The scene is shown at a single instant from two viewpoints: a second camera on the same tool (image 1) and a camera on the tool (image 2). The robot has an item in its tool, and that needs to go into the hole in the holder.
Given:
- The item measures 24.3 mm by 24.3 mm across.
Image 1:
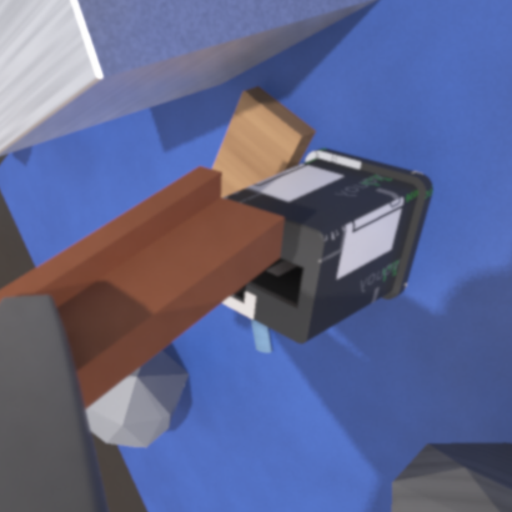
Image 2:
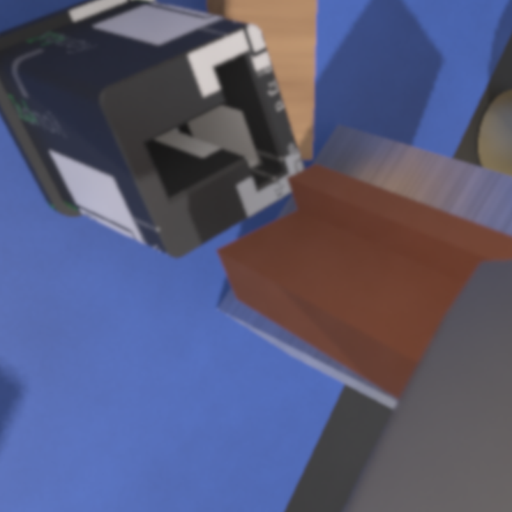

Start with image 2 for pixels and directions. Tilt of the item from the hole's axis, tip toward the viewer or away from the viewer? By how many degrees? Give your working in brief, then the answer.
Tip at (279, 245)
30 mm back along its center line: (367, 289)
If it were straight, that would be at (386, 291)
The difference has a component of 17.8 px toward the viewer
At about 3.99 px/mm, that's 17.8 / 3.99 = 4.5 mm
Its rear end leans asin(4.5 / 30) = 9° that way, so its tip points away from the viewer
So: 9° away
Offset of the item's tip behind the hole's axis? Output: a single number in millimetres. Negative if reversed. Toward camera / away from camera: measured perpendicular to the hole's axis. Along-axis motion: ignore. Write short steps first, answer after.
Image 2: tip at (279, 245), hole at (215, 143)
Image 1: tip at (241, 220), hole at (261, 270)
Let g be the gap along the axis, d the offset away from image 2's camera, and s the offset downward in image 2
s ≈ 13.6 mm
In image 2 it looks 16.1 mm out along the axis: 0.58 g + 0.81 d - 0.05 s = 16.1
In image 1 it looks -1.2 mm out along the axis: 0.73 g + 0.02 d - 0.68 s = -1.2
Solving: g = 10.7 mm, d = 13.1 mm
So: 13.1
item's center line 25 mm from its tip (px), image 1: (175, 267)
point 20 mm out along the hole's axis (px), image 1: (208, 297)
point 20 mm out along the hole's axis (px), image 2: (283, 167)
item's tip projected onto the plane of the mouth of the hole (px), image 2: (245, 230)
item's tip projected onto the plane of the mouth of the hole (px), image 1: (271, 207)
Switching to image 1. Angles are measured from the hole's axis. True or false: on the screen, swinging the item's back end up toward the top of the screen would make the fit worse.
False
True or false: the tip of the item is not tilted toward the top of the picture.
False
